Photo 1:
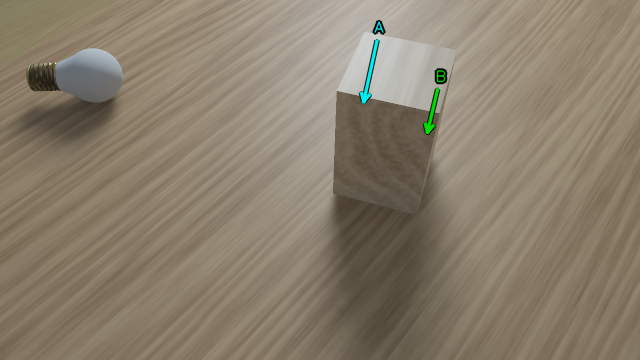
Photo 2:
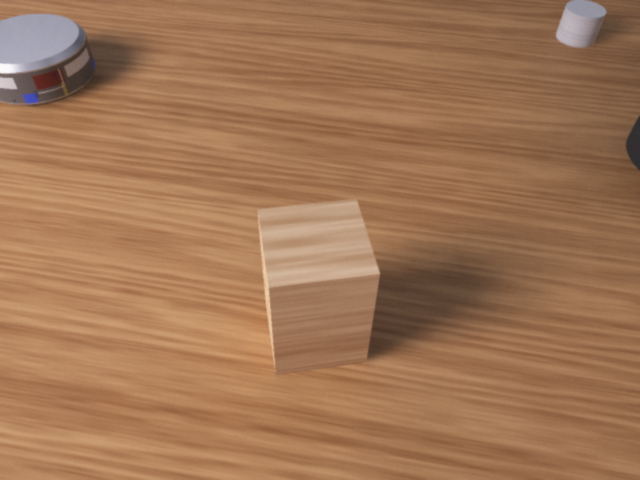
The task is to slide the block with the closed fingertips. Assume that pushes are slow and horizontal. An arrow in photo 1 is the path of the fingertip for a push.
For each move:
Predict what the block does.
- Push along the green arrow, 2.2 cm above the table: It slides, and turns clockwise by about 25° (seen from above).
